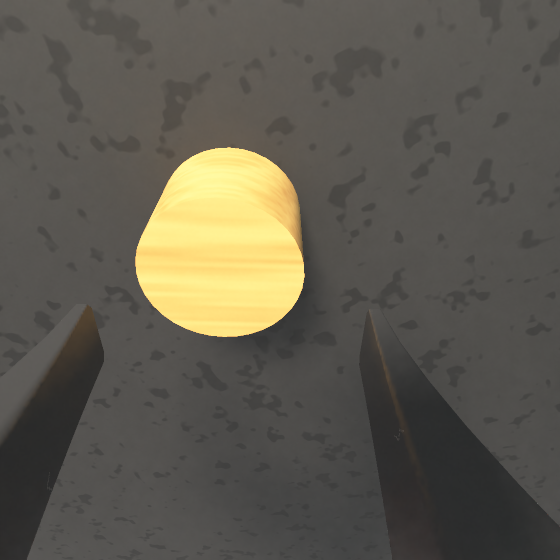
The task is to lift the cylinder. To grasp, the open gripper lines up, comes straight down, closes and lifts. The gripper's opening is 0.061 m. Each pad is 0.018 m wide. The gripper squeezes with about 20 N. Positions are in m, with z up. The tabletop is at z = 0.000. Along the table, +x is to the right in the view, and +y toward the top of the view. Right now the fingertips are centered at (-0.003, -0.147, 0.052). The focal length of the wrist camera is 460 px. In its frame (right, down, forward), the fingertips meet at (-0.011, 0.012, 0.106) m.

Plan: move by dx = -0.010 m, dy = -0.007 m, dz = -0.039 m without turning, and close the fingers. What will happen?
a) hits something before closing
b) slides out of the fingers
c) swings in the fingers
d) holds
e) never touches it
d

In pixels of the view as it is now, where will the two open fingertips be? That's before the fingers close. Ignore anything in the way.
(111, 262) and (309, 266)
